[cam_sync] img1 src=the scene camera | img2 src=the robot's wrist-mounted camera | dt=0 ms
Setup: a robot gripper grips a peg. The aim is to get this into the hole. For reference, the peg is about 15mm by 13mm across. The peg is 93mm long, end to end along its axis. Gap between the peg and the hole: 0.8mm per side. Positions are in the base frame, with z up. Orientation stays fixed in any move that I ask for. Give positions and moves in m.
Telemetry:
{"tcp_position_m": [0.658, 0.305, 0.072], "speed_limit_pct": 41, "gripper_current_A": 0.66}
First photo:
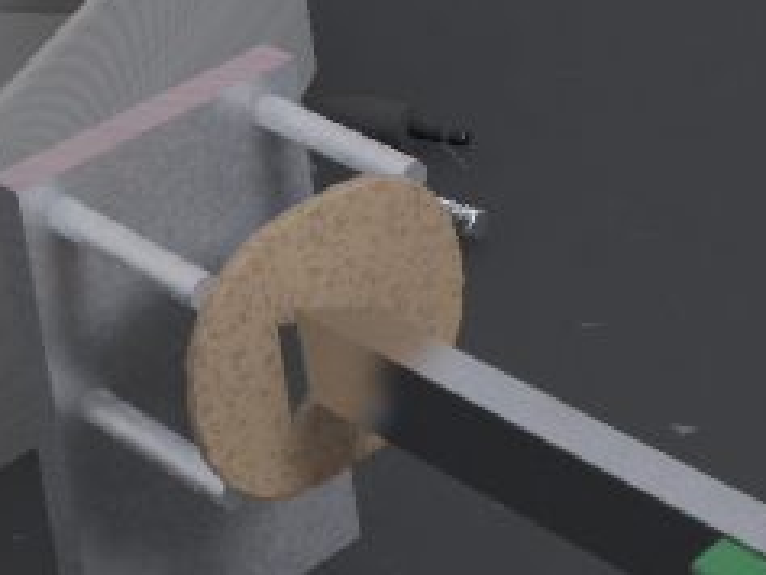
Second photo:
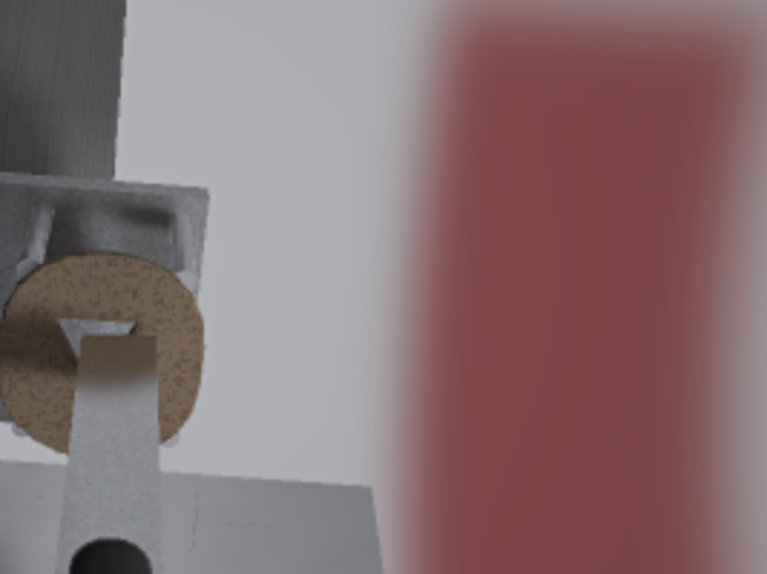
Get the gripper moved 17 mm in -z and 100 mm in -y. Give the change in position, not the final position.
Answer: [0.000, -0.100, -0.017]
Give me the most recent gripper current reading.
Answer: 0.66 A
